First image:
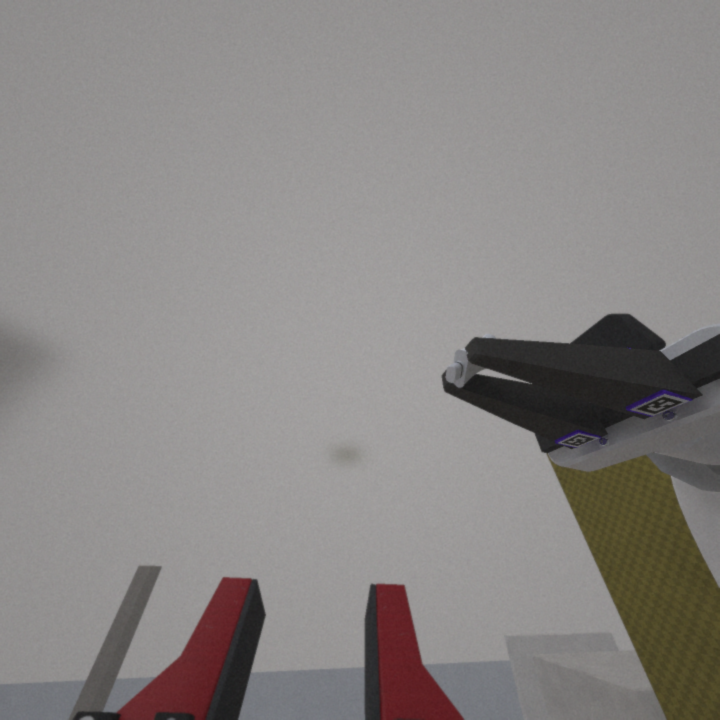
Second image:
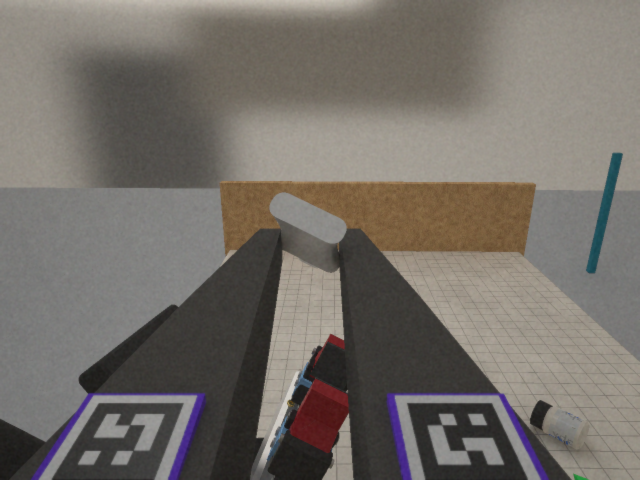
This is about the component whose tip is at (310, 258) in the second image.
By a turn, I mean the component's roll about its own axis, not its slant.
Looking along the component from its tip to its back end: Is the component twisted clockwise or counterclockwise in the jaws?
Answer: counterclockwise
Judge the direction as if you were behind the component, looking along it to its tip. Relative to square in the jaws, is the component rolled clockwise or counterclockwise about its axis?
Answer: clockwise
